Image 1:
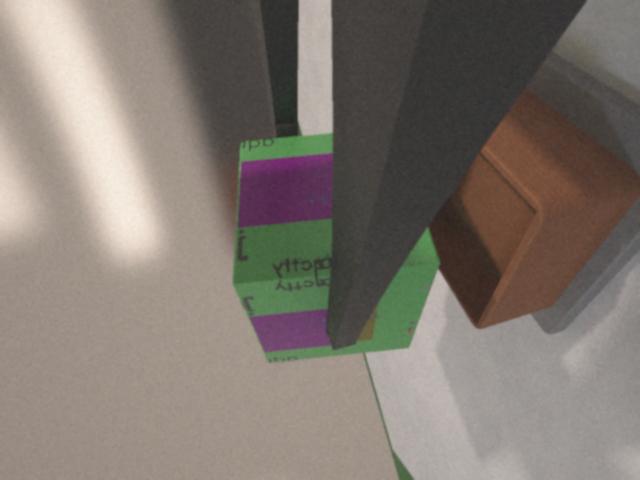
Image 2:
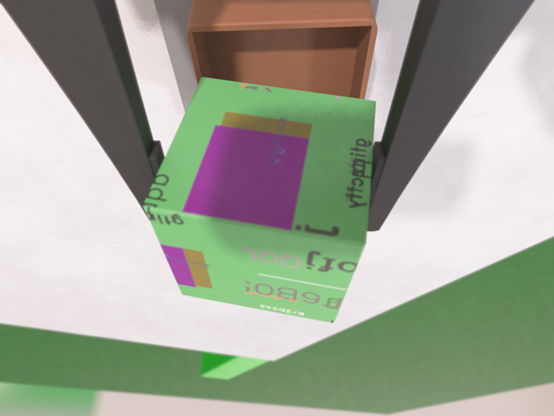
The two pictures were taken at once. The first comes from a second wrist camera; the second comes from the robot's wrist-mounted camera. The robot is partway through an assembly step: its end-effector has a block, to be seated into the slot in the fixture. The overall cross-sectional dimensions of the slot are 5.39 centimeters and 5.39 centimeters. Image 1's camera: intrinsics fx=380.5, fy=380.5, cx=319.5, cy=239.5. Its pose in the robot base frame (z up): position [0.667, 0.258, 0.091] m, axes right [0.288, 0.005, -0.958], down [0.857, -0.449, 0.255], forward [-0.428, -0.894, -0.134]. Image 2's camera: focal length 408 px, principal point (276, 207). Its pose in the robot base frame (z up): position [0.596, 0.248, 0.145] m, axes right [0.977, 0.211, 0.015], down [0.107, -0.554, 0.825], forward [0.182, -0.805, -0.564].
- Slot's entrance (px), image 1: (451, 213)
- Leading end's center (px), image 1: (403, 241)
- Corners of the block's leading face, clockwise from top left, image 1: (395, 129), (440, 262), (410, 345), (382, 230)
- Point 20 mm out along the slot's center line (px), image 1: (393, 229)
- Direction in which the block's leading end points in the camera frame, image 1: [0.99, -0.10, 0.02]
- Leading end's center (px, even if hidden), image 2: (284, 148)
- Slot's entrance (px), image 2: (283, 99)
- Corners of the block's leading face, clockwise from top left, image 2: (204, 77), (373, 101), (346, 202), (220, 182)
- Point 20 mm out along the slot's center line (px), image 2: (284, 141)
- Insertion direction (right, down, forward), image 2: [-0.02, -0.83, 0.56]
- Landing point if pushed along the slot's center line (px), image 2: (283, 116)
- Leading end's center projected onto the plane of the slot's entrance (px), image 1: (446, 229)
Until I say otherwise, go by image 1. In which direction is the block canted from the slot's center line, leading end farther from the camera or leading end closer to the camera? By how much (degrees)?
Closer, 6.4°
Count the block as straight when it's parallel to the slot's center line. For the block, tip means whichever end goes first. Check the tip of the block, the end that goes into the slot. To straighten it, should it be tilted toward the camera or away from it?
Away from it
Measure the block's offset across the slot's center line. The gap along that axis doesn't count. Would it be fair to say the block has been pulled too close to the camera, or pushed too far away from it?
pushed
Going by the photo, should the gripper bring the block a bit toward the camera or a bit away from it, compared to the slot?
A bit toward the camera, 6.3 mm.
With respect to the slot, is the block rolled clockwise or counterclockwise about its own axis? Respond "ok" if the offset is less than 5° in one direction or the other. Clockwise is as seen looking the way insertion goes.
ok
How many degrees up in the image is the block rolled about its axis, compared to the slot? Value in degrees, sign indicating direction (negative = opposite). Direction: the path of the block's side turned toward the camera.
-2.7
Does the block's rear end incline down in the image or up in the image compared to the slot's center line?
Up
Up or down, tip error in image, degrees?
Down 9.5°
